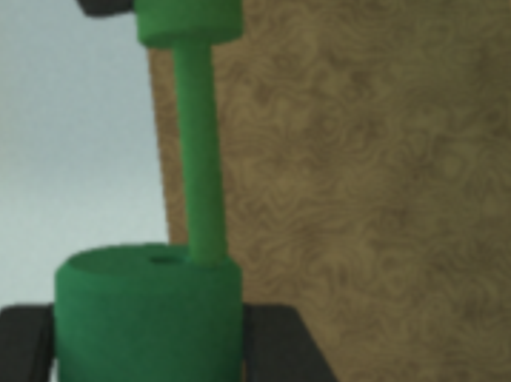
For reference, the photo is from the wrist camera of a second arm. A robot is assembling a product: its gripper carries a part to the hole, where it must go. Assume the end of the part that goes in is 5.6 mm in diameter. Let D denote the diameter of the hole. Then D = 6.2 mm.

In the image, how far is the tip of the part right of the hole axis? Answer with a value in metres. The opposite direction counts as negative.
0.006

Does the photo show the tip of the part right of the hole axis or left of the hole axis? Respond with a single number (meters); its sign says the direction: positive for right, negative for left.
0.006

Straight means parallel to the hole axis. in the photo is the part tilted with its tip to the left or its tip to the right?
right

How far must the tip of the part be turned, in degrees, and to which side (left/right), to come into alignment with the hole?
5 degrees, left

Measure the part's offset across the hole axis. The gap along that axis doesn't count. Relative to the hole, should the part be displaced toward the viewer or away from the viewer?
Away from the viewer
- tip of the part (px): [210, 267]
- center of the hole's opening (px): [169, 259]
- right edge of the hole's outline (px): [189, 259]
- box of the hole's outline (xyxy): [149, 255, 189, 263]
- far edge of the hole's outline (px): [170, 255]
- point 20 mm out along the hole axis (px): [168, 130]
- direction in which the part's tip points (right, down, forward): [0.08, 1.00, 0.05]
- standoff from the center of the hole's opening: 0.000 m
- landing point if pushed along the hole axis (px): [210, 268]
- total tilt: 6°
